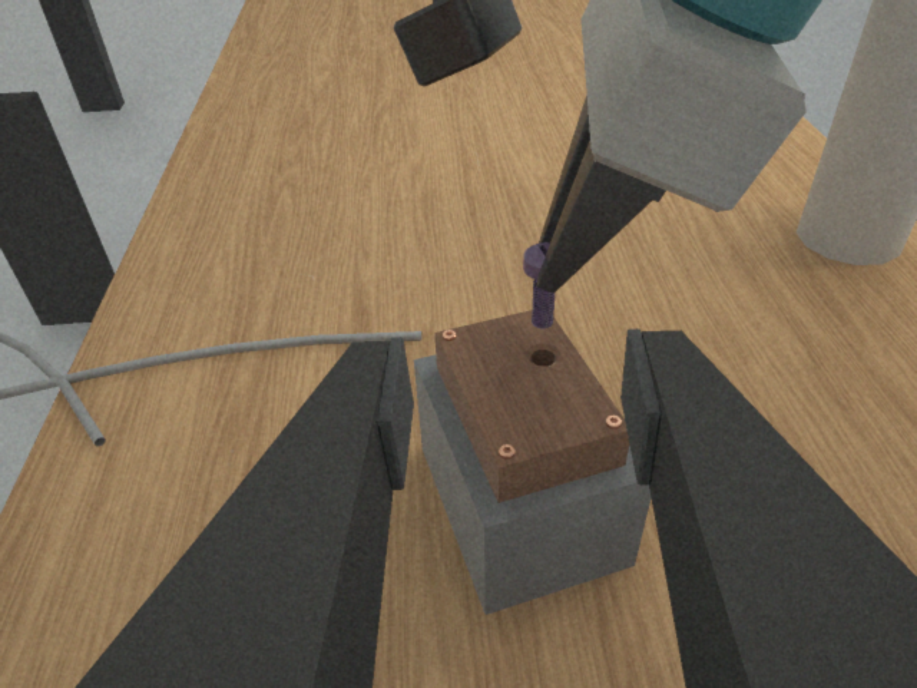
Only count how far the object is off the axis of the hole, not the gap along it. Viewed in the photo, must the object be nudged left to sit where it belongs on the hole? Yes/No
No
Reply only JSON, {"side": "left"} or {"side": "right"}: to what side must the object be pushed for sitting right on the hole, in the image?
{"side": "right"}
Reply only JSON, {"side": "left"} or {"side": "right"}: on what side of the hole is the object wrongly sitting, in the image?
{"side": "left"}
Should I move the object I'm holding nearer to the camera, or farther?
I should move it nearer.
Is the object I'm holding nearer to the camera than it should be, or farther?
It's farther than it should be.
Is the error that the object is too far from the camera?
Yes
